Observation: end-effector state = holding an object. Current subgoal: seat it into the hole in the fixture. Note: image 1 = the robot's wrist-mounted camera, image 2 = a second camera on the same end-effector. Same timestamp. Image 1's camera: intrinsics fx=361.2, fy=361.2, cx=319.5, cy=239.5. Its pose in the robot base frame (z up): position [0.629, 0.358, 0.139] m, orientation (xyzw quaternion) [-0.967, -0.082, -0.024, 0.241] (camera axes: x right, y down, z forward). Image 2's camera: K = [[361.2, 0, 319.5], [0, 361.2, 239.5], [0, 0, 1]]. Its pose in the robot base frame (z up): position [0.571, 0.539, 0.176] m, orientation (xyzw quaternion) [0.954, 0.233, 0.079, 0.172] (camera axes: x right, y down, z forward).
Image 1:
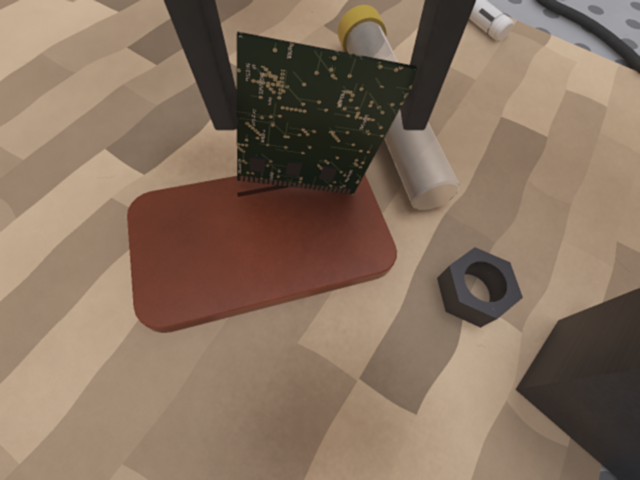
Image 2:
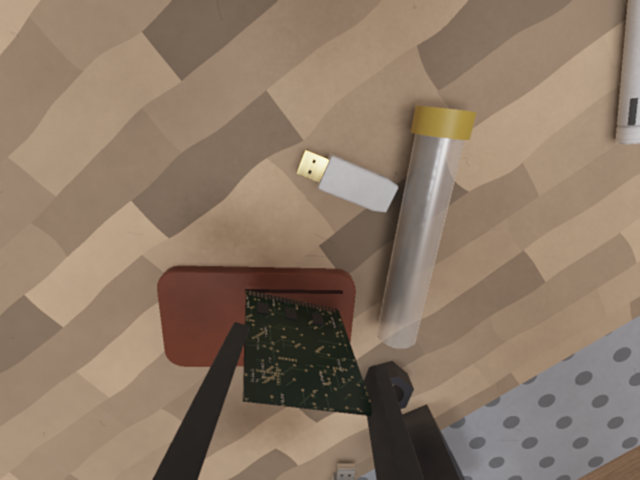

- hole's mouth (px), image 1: (295, 183)
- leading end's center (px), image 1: (297, 186)
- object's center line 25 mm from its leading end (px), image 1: (306, 149)
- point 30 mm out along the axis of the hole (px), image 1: (297, 135)
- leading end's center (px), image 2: (293, 300)
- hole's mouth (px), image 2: (294, 291)
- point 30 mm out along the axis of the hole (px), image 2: (294, 324)
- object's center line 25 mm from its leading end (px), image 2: (299, 332)
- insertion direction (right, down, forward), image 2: [-0.07, -0.37, 0.93]
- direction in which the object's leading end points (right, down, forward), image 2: [-0.17, -0.44, 0.88]
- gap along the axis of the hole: 3.2 mm
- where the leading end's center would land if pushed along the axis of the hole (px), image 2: (293, 297)
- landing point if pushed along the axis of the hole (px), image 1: (296, 190)

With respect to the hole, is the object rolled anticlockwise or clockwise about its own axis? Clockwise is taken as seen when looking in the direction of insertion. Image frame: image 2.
clockwise

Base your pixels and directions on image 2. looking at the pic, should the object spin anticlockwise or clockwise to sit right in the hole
anticlockwise

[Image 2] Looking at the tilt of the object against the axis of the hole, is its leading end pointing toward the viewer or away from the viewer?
toward

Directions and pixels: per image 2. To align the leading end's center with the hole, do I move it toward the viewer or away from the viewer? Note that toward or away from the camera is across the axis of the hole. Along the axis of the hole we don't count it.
toward

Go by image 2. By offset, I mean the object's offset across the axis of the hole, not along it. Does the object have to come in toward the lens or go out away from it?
in

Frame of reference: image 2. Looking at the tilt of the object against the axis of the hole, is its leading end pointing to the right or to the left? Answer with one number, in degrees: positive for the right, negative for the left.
-6

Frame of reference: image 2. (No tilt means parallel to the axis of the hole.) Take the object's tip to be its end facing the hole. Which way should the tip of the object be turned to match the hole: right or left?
Right
